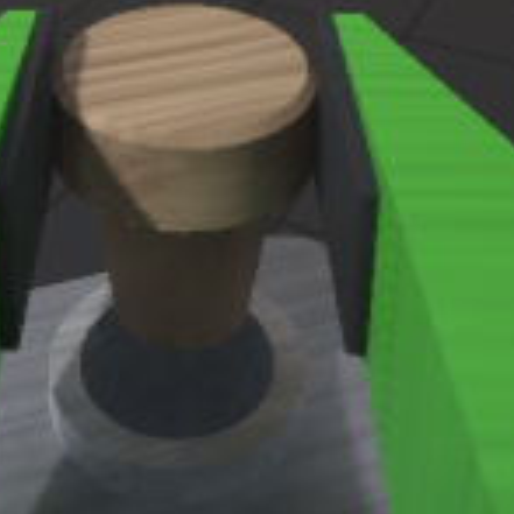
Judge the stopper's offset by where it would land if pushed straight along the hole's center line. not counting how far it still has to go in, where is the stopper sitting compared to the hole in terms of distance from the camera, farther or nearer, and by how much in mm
farther, 8 mm

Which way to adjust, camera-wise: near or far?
Near.

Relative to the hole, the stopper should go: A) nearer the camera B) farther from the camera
A
